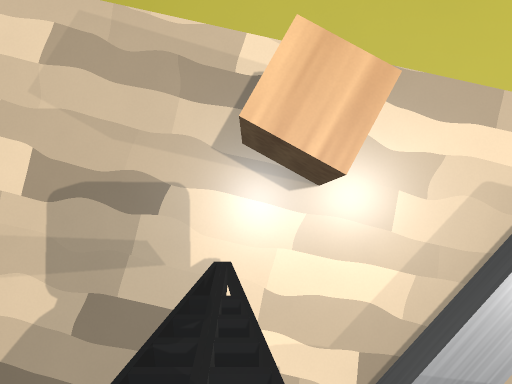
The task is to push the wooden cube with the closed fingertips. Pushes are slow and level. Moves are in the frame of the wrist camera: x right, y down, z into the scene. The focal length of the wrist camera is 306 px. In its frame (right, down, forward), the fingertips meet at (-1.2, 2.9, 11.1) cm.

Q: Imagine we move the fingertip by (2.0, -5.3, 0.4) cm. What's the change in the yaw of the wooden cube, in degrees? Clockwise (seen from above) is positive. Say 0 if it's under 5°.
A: 17

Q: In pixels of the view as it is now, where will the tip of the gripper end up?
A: (277, 127)

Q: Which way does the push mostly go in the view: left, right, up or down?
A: up

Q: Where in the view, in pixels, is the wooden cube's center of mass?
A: (309, 112)

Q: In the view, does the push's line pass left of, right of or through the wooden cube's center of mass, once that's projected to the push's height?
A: Left of it
